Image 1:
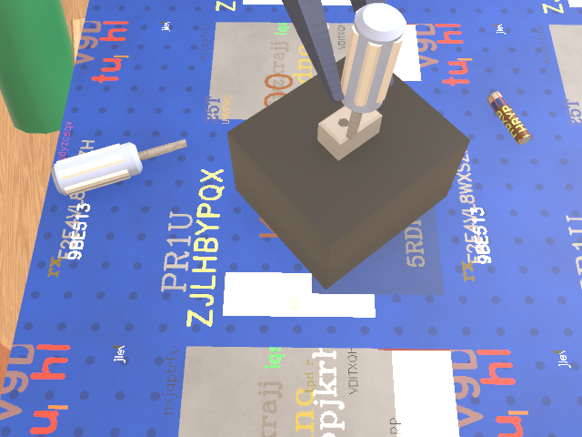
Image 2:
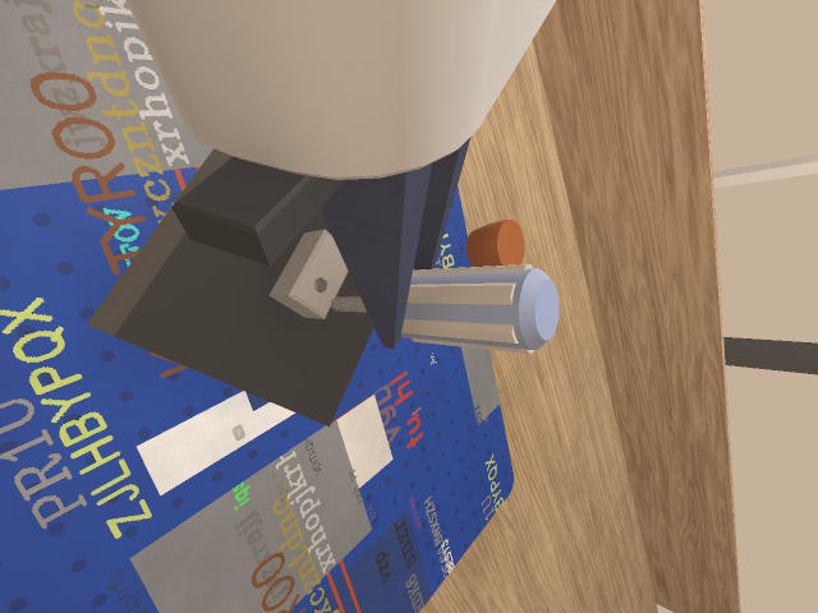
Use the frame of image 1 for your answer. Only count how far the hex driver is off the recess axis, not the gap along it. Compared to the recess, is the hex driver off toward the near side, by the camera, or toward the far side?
Toward the near side, 9.0 mm.
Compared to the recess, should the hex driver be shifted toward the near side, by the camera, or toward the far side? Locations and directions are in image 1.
Toward the far side, 9.0 mm.
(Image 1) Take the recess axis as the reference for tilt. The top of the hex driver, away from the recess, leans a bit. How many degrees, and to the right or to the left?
4° to the right
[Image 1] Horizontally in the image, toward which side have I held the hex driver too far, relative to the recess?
The right.
